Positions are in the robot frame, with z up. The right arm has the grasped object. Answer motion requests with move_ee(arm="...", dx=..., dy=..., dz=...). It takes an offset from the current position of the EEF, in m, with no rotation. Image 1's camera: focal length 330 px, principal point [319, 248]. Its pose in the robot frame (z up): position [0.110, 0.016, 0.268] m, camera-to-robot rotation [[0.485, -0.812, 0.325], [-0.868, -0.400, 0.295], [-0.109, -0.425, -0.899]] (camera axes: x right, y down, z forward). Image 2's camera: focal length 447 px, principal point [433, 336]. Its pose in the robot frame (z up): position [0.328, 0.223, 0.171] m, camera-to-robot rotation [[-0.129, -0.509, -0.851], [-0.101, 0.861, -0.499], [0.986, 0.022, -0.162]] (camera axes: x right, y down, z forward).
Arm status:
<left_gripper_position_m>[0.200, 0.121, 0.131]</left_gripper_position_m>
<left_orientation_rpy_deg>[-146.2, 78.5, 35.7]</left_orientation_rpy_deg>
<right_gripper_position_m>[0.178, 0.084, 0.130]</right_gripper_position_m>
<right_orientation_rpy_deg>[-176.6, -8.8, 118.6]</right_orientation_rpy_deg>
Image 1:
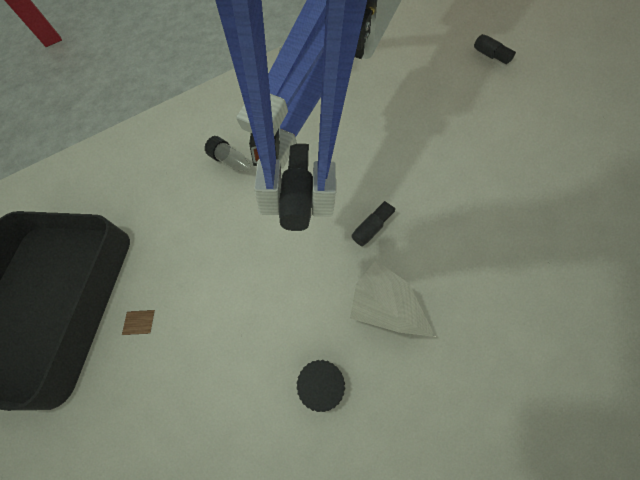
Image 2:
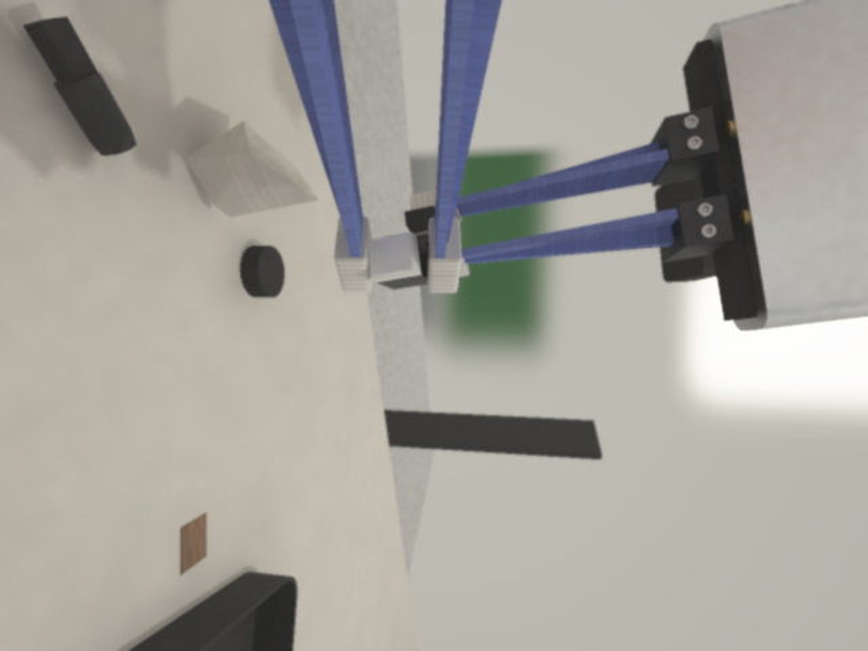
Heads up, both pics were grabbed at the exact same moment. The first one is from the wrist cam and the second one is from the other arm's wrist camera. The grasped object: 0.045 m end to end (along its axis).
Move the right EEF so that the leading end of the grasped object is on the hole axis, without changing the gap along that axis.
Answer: move_ee(arm="right", dx=-0.010, dy=0.017, dz=-0.002)
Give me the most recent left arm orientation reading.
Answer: [-146.2, 78.5, 35.7]
